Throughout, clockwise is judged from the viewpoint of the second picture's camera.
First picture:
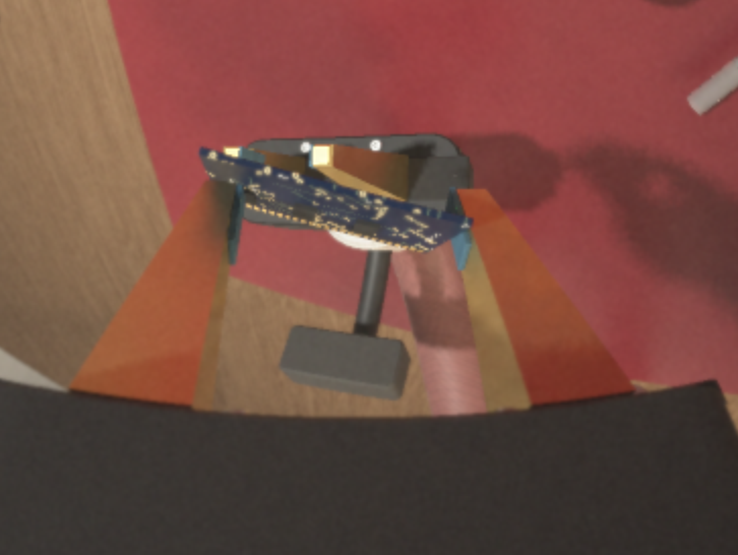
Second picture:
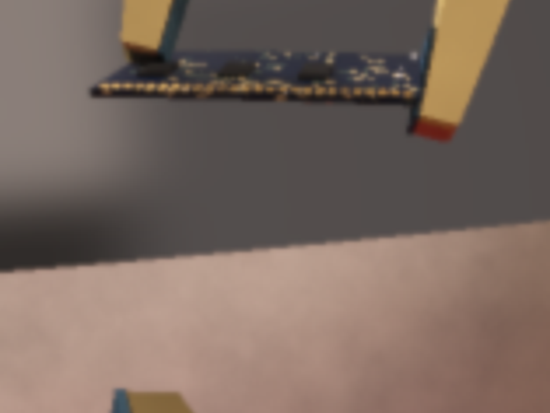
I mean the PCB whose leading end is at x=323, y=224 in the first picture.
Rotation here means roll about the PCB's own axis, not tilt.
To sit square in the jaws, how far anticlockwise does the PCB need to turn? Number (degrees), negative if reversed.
-13

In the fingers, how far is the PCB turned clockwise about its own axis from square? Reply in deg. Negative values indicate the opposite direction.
-13
